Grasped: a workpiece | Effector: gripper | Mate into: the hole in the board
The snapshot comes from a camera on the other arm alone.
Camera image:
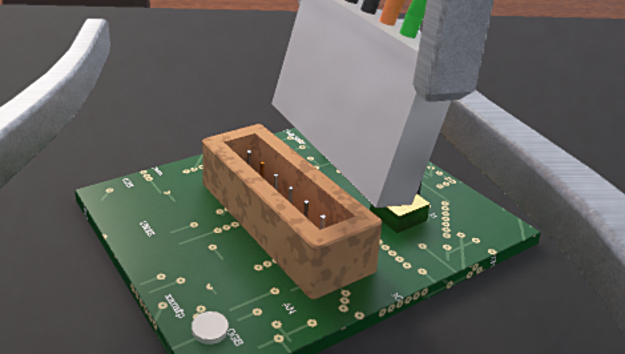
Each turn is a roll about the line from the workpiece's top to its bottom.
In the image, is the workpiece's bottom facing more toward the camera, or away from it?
Away

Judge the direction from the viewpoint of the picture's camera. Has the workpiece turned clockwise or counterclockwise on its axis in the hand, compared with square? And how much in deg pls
7° counterclockwise

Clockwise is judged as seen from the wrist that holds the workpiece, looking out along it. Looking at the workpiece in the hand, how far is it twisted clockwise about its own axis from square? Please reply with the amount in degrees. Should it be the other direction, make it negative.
-7
